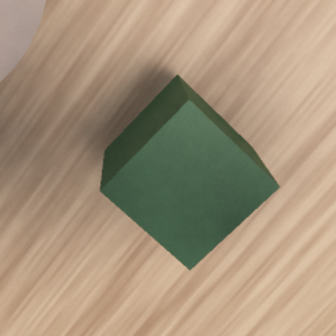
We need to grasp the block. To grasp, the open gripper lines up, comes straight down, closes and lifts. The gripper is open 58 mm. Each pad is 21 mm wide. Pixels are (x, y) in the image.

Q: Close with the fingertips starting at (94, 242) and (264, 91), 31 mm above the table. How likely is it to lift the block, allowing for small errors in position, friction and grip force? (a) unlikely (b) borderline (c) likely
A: c
